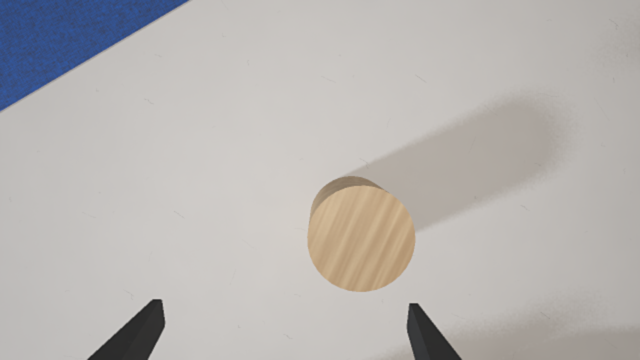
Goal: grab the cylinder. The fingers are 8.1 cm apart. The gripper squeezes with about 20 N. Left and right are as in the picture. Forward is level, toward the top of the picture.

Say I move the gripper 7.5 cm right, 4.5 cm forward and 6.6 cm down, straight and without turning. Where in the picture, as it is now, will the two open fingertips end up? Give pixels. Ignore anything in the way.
(367, 165) and (531, 168)

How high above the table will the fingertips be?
7.3 cm

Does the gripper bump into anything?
No.
